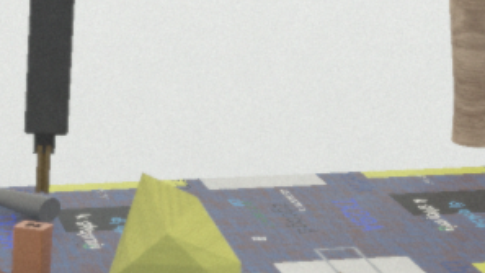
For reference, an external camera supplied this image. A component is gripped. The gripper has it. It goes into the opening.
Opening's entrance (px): (33, 225)
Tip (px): (42, 192)
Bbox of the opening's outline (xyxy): [23, 223, 43, 227]
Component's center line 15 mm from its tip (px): (44, 149)
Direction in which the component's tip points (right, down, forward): [-0.05, 0.96, 0.29]
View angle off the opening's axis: 77.6°
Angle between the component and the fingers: 0.3°
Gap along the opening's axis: 11.3 mm
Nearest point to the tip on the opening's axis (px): (34, 193)
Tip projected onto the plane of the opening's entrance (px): (40, 223)

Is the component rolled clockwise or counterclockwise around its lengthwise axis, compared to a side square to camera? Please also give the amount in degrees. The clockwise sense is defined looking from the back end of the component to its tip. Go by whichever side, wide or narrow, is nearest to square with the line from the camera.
Can't tell exactly from this view: probably between 19.0° clockwise and 36.0° counterclockwise. I'd look again from closer, or from another side.

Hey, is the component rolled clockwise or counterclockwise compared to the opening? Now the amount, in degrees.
Unclear from this view: probably between 20.0° clockwise and 35.0° counterclockwise. I'd look again from closer, or from another side.

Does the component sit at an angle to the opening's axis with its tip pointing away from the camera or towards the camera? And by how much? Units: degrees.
Can't tell exactly from this view: probably between 13.0° towards and 16.0° away. I'd look again from closer, or from another side.

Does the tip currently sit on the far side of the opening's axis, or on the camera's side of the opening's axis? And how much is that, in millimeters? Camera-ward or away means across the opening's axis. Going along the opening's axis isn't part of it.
Unclear from this view: somewhere between 5.0 mm to the camera's side and 7.0 mm to the far side. I'd look again from closer, or from another side.

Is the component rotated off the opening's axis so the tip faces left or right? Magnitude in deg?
Right, 0.1°

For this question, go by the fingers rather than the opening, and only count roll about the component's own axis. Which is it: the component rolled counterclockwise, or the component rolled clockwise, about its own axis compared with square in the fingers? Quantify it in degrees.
Unclear from this view: probably between 12.0° clockwise and 43.0° counterclockwise. A closer look or another angle would help.
